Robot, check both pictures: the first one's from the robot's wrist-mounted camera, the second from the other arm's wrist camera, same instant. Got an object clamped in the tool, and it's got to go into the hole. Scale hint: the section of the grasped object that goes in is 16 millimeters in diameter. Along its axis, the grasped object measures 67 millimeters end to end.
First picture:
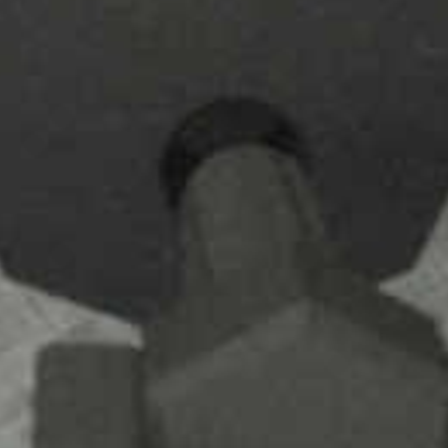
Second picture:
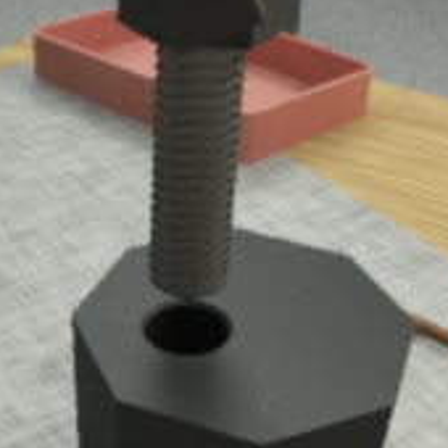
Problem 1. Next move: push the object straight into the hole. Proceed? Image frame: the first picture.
Yes. It's lined up and straight, so push it straight in.
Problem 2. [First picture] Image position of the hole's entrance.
(235, 173)
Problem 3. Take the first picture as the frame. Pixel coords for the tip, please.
(246, 207)
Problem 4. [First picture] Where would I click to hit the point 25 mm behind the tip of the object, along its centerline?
(262, 285)
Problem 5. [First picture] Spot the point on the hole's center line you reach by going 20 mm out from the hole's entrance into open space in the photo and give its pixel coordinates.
(246, 227)
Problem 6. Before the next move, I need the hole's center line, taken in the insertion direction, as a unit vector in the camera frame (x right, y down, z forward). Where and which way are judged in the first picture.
[0.00, -0.46, 0.89]
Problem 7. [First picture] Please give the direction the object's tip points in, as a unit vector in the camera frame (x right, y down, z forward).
[0.00, -0.46, 0.89]
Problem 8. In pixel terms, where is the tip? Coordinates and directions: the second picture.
(188, 277)
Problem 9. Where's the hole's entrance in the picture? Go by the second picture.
(186, 326)
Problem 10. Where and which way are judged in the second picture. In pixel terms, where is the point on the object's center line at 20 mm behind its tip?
(193, 187)
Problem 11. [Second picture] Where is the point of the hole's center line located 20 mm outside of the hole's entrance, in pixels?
(191, 243)
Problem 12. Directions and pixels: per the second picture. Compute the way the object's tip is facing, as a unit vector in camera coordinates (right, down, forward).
[-0.04, 0.80, 0.60]
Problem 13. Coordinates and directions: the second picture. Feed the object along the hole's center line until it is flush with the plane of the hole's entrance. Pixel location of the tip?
(185, 327)
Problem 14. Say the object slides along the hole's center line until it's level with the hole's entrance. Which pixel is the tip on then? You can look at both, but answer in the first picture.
(239, 175)
